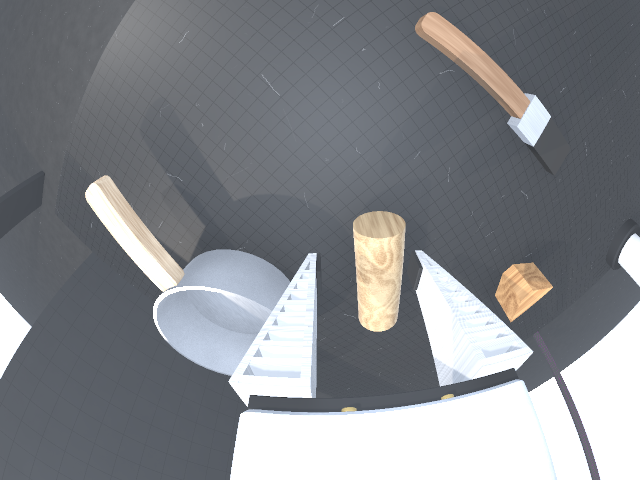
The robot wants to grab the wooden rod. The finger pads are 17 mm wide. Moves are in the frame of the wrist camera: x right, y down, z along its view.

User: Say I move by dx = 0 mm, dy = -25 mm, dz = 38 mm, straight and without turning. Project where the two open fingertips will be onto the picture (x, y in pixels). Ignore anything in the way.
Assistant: (321, 225) and (392, 224)

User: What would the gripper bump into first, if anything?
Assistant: The wooden rod
